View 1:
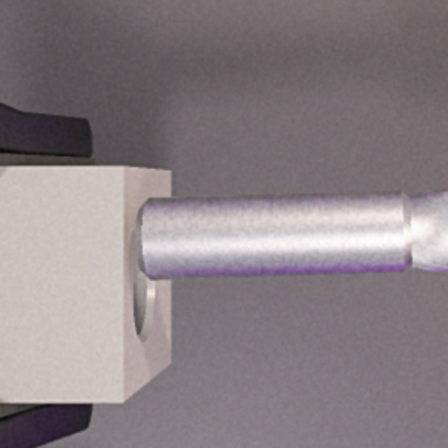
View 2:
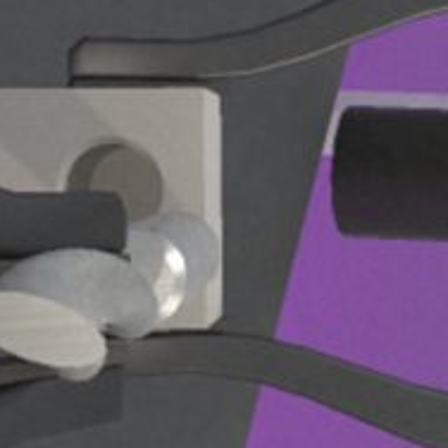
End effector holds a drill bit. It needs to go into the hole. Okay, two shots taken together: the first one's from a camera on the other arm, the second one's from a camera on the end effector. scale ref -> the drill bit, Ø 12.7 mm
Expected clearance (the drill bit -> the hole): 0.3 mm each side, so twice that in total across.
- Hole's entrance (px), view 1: (144,295)
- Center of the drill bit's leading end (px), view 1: (142,239)
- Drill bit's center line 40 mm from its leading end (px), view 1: (405,231)
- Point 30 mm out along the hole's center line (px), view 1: (330,295)
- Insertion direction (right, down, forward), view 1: [-1.00, 0.00, 0.00]
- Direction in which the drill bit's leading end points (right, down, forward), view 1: [-1.00, 0.03, -0.02]
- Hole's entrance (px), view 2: (109,188)
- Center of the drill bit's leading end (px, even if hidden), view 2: (177,253)
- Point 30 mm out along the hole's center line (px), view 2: (71,190)
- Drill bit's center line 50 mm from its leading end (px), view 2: (117,286)
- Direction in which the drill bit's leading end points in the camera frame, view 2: [-0.10, -0.04, 0.99]
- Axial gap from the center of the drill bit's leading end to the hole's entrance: 1.9 mm
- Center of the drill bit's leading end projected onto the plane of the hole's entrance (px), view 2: (179,253)
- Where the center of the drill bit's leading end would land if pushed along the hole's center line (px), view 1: (129,239)
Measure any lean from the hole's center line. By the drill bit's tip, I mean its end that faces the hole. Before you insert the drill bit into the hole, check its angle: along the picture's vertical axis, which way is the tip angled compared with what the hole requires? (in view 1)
Down
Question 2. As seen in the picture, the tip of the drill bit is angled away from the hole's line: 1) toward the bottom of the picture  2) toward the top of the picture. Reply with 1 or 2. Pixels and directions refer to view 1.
1
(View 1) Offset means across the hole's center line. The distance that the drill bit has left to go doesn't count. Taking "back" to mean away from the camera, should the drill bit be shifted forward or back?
back
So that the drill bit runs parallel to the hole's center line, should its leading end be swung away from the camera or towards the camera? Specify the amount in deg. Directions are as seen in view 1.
Away, 1 degree
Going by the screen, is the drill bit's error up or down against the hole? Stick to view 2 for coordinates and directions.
The error is down on the screen.
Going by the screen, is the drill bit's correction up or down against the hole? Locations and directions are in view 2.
The correction is up on the screen.
